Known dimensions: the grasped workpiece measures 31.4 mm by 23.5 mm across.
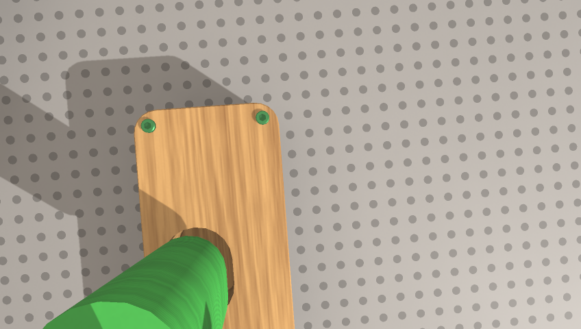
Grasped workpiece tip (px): (188, 286)
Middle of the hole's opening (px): (198, 274)
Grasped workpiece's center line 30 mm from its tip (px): (162, 326)
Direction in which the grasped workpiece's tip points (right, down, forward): [-0.09, 0.05, 0.99]

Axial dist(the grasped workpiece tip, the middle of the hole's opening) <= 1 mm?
No
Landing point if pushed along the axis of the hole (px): (197, 274)

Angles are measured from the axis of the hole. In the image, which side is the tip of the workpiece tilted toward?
Left

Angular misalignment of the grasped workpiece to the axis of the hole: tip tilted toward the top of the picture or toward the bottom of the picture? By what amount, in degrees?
Down, 3.4 degrees
